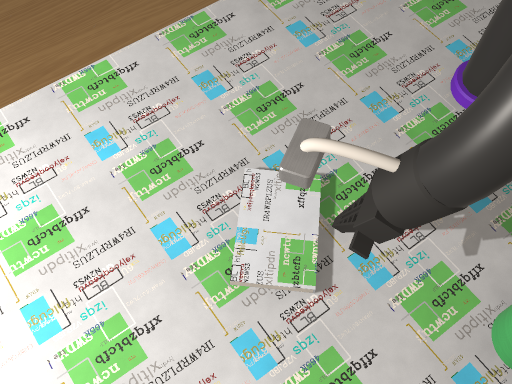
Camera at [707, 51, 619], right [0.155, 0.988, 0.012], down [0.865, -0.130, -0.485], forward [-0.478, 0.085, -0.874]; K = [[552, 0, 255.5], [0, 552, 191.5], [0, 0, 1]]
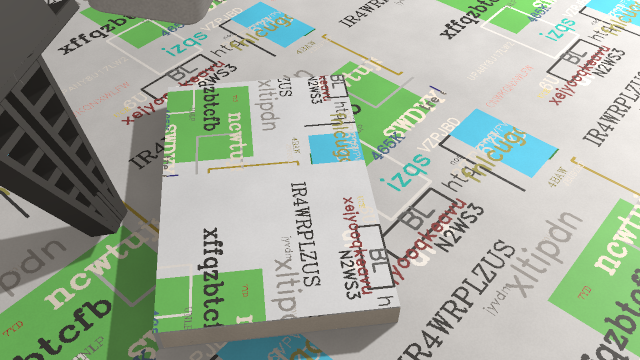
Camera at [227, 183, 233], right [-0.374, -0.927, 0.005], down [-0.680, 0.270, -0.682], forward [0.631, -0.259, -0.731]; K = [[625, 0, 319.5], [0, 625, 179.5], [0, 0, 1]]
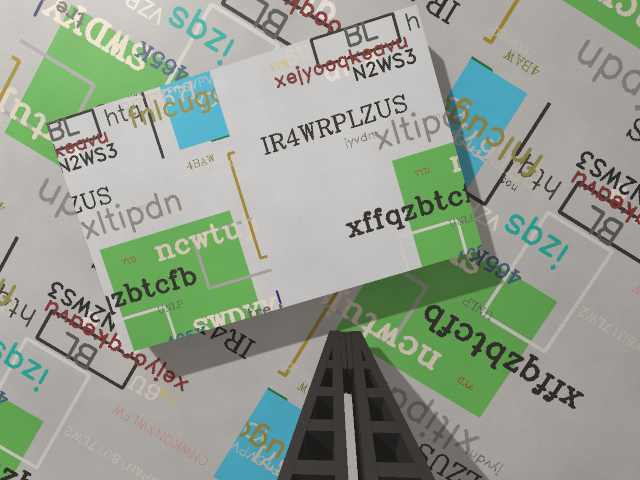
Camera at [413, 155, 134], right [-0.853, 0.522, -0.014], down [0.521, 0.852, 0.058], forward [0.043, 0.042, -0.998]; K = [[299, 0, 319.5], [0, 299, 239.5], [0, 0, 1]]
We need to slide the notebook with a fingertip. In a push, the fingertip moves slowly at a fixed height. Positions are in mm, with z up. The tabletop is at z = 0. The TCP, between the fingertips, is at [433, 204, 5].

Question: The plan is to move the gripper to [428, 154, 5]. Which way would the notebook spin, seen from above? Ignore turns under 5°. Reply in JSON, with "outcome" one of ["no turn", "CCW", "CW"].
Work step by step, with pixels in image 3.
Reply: The push goes from [344, 343] to [294, 239].
In image 3, it goes mostly up.
The center of mass is at [267, 188].
The push's line passes through the center of mass.
Pushing up, through the center of mass, slides it with almost no turn.
Answer: {"outcome": "no turn"}

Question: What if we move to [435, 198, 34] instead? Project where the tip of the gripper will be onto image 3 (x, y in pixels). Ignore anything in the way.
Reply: [337, 365]
